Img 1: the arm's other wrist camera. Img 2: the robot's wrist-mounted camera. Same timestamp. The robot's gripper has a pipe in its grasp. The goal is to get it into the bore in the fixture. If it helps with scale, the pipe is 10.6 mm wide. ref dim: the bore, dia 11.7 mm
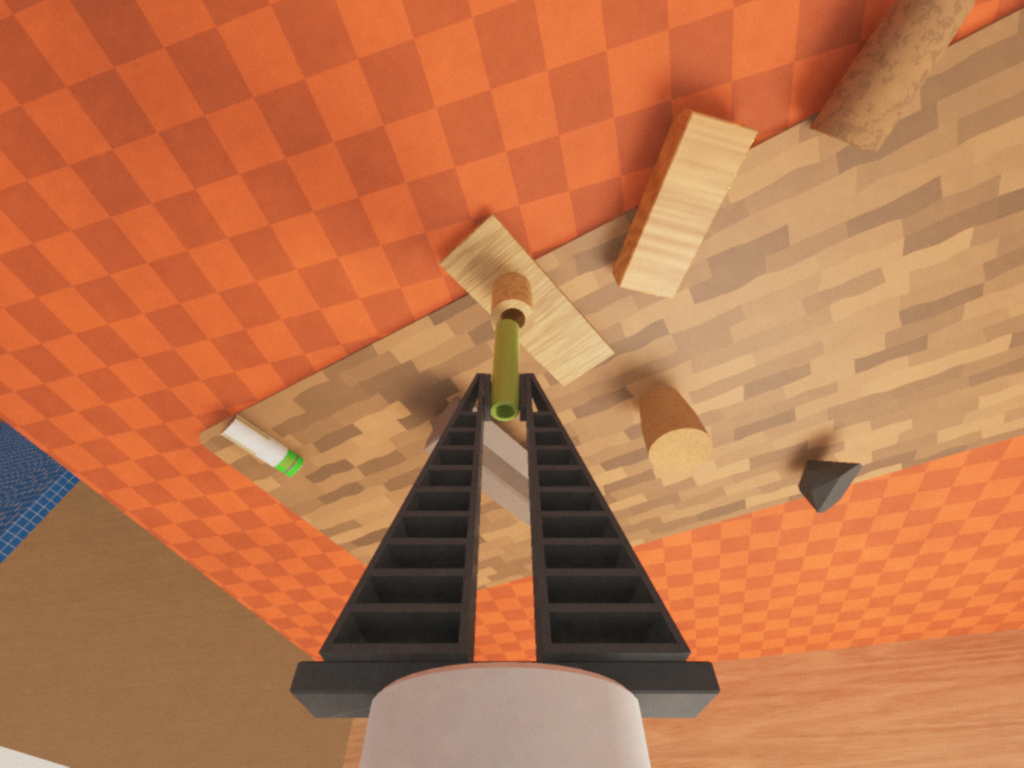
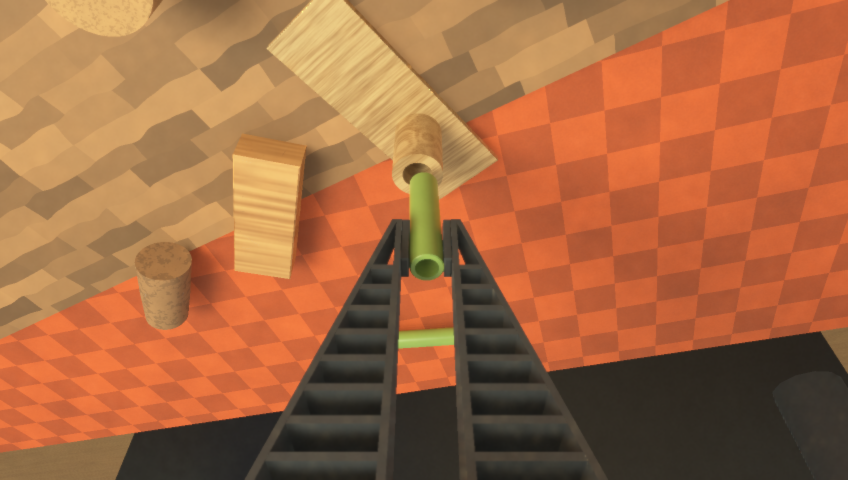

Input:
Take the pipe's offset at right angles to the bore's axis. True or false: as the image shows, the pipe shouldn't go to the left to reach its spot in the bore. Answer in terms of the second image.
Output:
False
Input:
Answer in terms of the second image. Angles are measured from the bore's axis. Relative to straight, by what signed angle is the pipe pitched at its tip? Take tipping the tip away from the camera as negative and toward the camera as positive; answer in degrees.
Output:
-7°
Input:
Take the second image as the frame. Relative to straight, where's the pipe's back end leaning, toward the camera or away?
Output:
It's leaning toward the camera.
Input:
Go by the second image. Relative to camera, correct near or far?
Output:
Far
